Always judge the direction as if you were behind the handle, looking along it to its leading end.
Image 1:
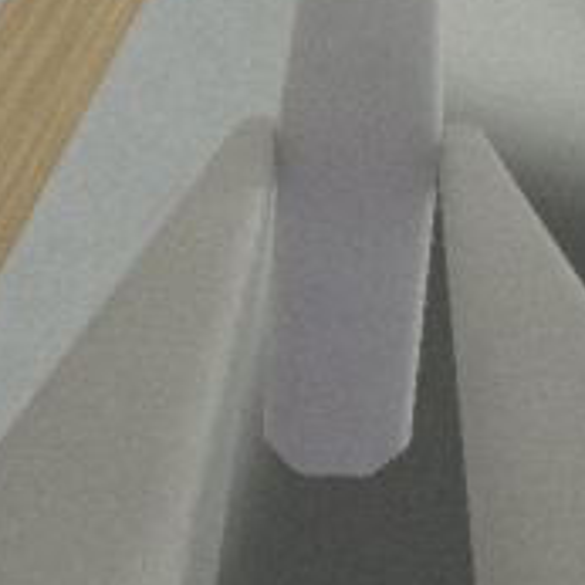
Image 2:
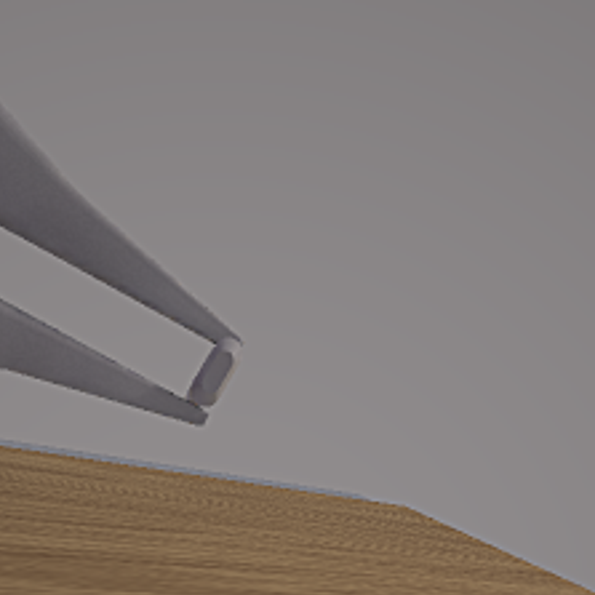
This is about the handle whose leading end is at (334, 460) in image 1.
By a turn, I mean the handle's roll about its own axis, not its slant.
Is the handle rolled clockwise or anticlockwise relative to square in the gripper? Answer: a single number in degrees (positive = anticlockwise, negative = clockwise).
4
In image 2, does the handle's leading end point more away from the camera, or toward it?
toward
